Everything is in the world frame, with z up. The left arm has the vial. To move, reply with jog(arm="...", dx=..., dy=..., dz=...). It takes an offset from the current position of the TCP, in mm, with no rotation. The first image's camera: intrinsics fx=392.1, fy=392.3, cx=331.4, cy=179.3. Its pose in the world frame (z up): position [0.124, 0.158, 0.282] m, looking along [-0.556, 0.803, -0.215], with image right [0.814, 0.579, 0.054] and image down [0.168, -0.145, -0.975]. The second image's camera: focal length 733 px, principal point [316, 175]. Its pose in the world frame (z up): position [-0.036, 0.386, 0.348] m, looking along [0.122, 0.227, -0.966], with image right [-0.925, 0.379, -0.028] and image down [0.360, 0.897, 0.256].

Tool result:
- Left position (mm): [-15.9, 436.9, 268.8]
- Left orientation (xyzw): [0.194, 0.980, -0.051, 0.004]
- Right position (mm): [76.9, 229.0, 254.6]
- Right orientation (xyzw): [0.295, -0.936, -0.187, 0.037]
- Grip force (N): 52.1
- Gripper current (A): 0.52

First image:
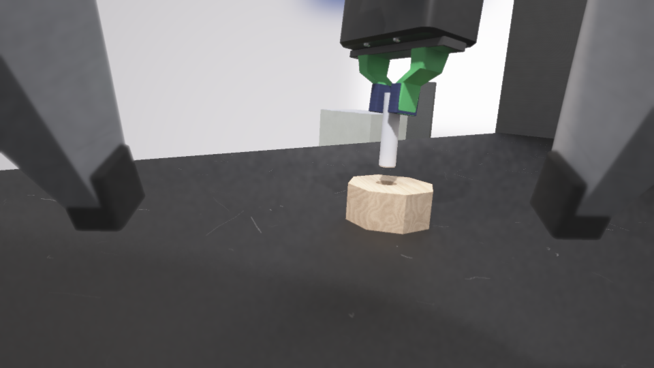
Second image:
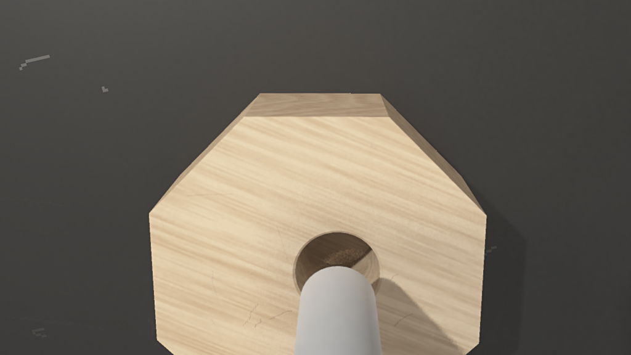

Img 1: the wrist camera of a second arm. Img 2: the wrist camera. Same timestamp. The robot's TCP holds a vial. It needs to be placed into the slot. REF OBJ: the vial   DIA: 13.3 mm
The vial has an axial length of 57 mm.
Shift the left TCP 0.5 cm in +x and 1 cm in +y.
jog(arm="left", dx=5.0, dy=10.0, dz=0.0)
